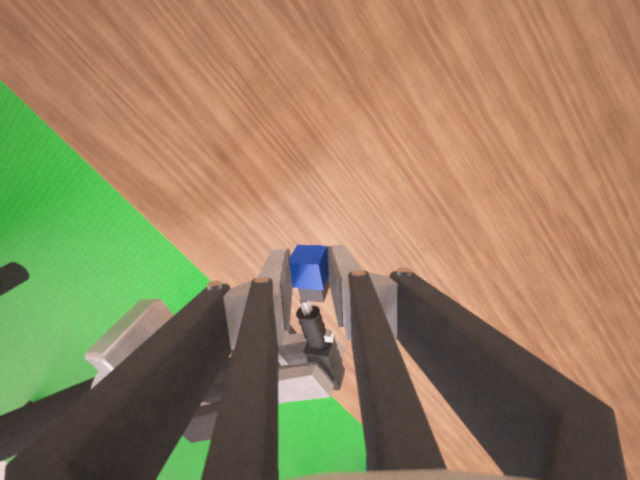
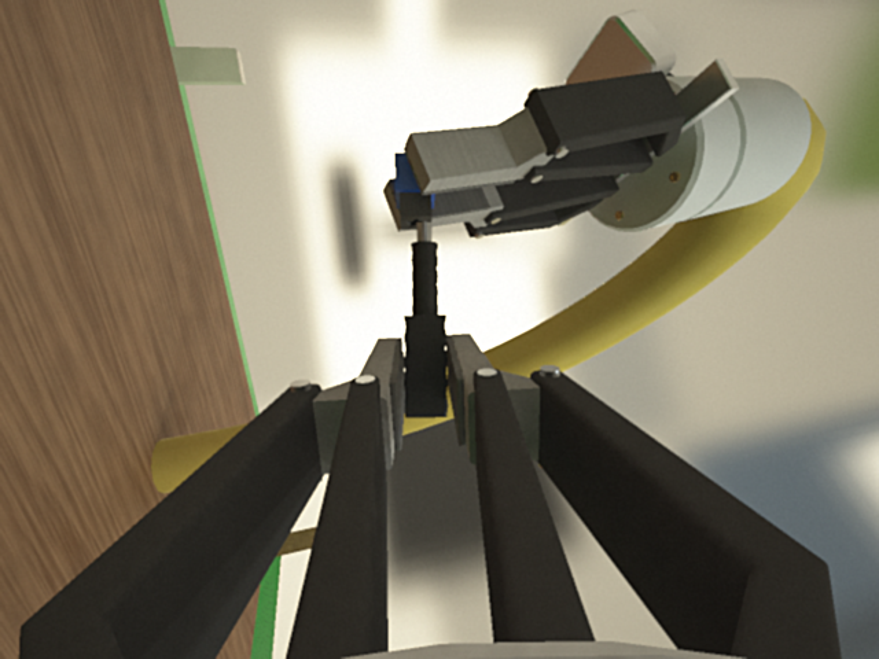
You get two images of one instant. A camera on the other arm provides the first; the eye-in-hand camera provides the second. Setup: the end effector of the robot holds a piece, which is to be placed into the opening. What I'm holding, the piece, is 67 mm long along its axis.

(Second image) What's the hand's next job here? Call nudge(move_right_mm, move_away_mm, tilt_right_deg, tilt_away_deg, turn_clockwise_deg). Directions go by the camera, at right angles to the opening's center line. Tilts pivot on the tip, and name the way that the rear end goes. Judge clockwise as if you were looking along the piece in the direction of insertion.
nudge(-3.0, 5.9, 2, -4, 2)
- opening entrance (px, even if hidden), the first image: (315, 293)
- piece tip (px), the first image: (303, 300)
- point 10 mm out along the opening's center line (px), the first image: (318, 307)
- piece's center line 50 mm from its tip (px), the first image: (325, 361)
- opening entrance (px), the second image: (416, 223)
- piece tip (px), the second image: (424, 223)
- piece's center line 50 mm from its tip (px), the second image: (425, 364)
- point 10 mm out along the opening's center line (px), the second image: (416, 249)
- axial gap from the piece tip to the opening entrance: 2.7 mm
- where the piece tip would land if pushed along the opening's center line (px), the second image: (424, 216)
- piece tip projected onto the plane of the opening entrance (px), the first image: (302, 296)
